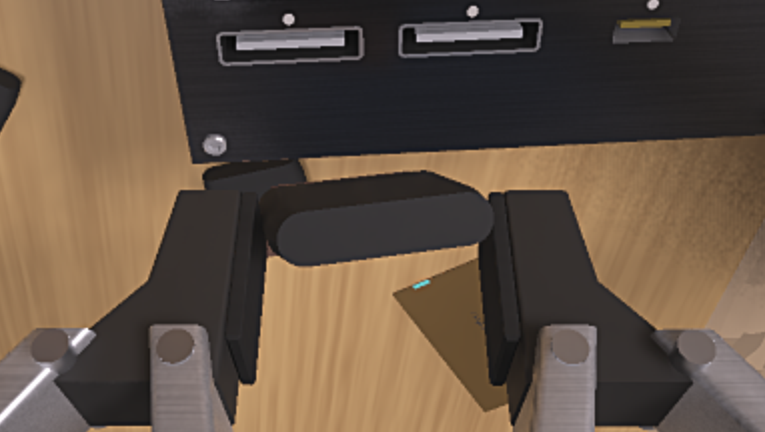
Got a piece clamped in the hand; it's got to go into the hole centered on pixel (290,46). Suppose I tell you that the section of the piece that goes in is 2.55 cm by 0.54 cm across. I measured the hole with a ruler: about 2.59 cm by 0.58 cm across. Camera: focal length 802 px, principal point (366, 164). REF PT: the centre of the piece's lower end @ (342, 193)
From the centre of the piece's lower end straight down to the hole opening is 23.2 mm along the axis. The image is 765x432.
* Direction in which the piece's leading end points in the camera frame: [-0.19, -0.09, 0.98]
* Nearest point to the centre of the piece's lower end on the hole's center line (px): (289, 116)
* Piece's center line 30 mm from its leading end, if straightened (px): (350, 322)
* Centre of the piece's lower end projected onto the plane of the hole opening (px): (337, 119)

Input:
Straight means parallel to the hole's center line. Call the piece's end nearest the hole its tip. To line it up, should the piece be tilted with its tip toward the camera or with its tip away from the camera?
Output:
Tilt it 32° with its tip toward the camera.

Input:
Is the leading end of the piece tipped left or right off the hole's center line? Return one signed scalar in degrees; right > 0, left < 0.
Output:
-8

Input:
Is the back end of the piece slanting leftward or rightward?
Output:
It slants rightward.

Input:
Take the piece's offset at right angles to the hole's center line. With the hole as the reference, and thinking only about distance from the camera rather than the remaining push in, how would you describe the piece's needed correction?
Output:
Closer to the camera

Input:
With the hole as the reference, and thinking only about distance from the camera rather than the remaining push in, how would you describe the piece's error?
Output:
Further from the camera than the target

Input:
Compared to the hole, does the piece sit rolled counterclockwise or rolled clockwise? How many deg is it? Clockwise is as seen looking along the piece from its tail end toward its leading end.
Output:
0°
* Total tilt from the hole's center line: 33°
